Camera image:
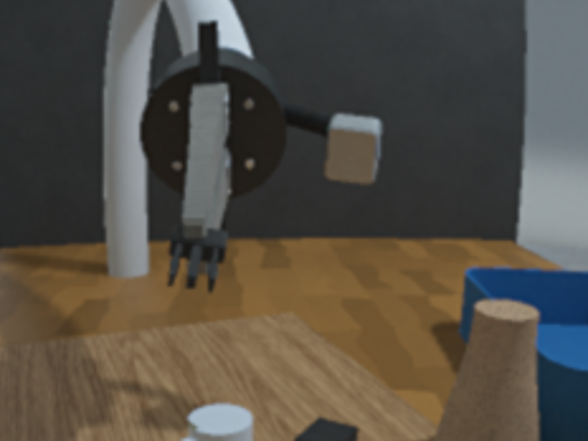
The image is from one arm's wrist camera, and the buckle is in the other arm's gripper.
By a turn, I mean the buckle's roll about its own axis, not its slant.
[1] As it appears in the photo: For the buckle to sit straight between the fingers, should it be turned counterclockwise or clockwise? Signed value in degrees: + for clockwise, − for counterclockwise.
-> -10
